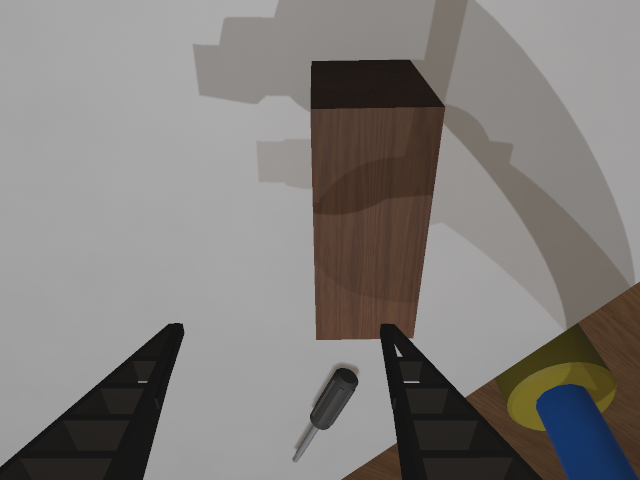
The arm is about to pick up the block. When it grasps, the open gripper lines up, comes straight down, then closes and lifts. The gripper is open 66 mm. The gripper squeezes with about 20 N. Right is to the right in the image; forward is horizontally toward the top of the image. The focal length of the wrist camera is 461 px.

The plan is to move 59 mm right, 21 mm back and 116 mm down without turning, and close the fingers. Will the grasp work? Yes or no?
No

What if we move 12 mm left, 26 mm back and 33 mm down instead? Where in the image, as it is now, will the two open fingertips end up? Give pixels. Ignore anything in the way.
[183, 316] and [338, 317]

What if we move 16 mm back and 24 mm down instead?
[204, 313] and [369, 314]

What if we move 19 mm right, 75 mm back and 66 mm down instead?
[269, 341] and [390, 341]

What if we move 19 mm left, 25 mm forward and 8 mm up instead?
[97, 286] and [325, 287]

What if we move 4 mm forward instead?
[181, 318] and [381, 319]

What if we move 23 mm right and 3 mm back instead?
[253, 334] and [447, 335]

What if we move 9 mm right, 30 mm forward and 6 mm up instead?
[191, 268] and [420, 269]
